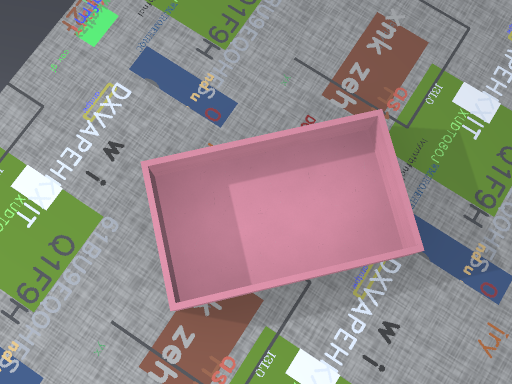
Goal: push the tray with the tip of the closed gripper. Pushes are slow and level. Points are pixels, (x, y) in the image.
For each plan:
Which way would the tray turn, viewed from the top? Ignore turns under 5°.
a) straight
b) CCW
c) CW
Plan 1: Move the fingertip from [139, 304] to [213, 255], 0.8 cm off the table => a
